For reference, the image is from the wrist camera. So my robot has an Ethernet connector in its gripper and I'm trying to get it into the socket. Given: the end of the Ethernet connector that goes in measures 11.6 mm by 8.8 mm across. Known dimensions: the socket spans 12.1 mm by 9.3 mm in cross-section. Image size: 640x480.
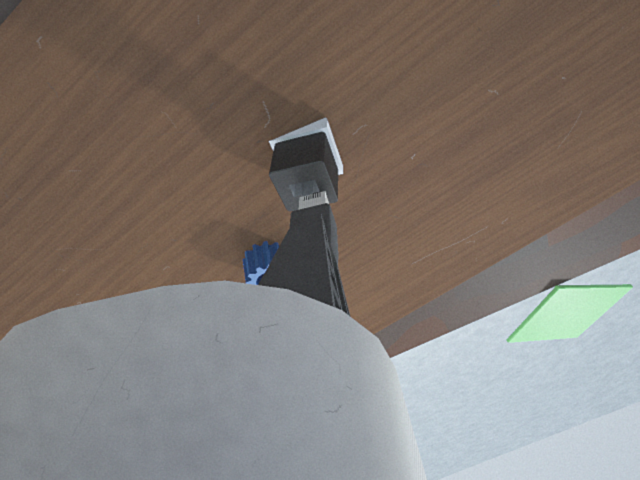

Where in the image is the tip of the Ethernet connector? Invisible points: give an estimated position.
(314, 200)

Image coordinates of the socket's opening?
(304, 188)

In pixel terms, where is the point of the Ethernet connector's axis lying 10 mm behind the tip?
(314, 212)

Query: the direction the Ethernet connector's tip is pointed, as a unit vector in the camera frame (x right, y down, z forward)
[0.00, -0.61, 0.79]

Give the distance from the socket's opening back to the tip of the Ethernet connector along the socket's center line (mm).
2.5 mm

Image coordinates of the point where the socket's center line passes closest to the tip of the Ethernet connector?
(303, 192)

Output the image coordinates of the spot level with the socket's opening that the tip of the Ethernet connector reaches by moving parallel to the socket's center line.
(314, 196)

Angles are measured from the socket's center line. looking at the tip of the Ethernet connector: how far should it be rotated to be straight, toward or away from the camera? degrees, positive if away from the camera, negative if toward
-11°

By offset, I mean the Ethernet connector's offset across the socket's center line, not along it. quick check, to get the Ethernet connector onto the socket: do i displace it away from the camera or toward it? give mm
toward the camera, 4.1 mm

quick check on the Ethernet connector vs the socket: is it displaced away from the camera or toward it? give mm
away from the camera, 4.1 mm

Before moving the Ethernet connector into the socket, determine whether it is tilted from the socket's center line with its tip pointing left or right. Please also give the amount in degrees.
left, 1°

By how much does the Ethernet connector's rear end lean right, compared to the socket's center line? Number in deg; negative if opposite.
1

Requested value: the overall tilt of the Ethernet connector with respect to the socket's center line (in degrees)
12°
